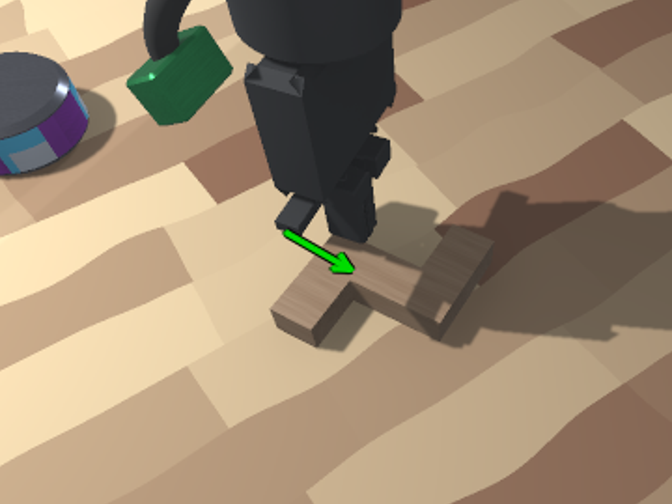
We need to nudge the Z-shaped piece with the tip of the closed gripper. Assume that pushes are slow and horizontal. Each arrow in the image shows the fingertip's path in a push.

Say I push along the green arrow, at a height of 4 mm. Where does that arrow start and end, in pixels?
From (286, 233) to (350, 269)

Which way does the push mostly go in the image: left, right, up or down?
right

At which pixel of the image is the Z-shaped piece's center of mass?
(386, 284)

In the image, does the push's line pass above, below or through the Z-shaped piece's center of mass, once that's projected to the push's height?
Through it

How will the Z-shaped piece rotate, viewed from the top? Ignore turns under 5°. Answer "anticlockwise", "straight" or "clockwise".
straight
